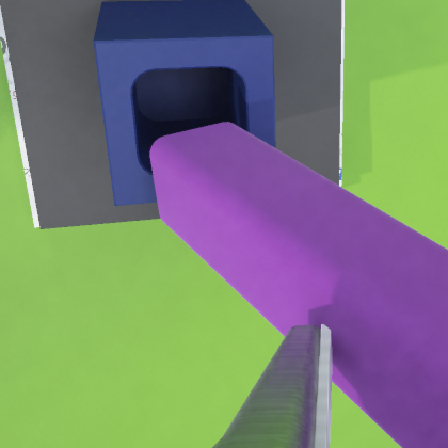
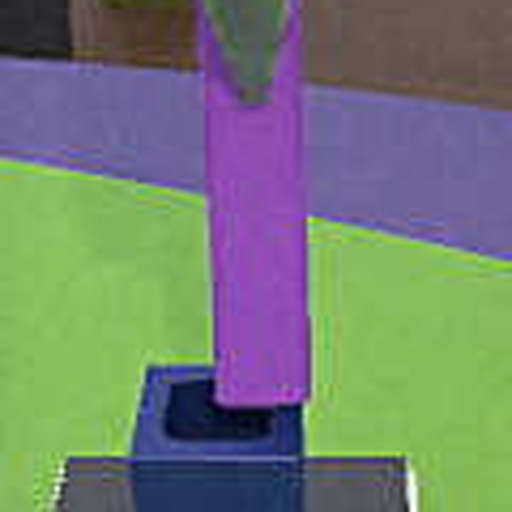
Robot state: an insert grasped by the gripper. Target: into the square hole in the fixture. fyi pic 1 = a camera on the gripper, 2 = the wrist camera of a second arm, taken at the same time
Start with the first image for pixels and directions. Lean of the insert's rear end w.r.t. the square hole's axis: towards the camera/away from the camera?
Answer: away
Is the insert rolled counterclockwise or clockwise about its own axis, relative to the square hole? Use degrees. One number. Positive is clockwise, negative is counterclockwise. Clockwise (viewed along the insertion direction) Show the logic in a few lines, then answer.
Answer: Across its tip, its midline runs from [158, 182] to [235, 162]
Matched to the square hole, that would run from [157, 180] to [235, 164]
So it's rolled about 3° counterclockwise
Answer: -3
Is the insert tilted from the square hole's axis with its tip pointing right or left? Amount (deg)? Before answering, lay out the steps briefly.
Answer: Tip at [197, 172]
50 mm back along its center line: [329, 270]
If it were straight, that would be at [223, 294]
The difference has a component of 109.6 px right
At about 6.51 px/mm, that's 109.6 / 6.51 = 16.8 mm
Its rear end leans asin(16.8 / 50) = 20° that way, so its tip points left
Answer: 20 degrees left
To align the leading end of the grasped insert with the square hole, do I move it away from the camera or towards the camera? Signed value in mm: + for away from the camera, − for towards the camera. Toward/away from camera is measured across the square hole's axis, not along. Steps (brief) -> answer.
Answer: The first image: tip at [197, 172], square hole at [192, 123]
The second image: tip at [264, 395], square hole at [218, 408]
Let g be the gap along the axis, d the offset away from the first image's camera, and s the offset to the right in the first image
s ≈ -1.1 mm
In the first image it looks 10.1 mm out along the axis: 0.31 g + 0.95 d + 0.01 s = 10.1
In the second image it looks 2.1 mm out along the axis: 0.81 g + 0.01 d + 0.58 s = 2.1
Solving: g = 3.3 mm, d = 9.6 mm
Answer: -9.6
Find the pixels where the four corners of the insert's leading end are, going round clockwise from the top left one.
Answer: [151, 142], [231, 123], [239, 198], [164, 220]
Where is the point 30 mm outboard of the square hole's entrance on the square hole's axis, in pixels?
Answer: [204, 177]
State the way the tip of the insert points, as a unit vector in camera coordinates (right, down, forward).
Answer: [-0.58, -0.36, 0.73]
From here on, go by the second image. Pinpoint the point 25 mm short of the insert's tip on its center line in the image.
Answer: [260, 278]
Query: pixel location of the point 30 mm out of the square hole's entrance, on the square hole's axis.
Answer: [209, 286]
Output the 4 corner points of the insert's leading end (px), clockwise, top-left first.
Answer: [223, 386], [304, 384], [306, 405], [221, 407]
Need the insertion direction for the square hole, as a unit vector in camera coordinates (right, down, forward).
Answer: [0.11, 0.75, 0.66]
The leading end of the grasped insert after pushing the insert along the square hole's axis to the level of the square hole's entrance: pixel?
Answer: [264, 407]
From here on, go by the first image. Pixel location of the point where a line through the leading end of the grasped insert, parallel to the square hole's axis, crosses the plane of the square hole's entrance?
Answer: [196, 166]
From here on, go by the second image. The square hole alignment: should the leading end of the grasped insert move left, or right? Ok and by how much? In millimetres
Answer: 9.6 mm left
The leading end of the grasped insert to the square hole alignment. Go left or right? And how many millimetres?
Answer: 9.6 mm left
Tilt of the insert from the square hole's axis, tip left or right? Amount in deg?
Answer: 1 degree left
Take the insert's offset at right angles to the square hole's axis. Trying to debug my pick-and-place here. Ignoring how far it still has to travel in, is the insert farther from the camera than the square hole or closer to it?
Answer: Closer
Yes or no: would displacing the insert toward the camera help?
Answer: No
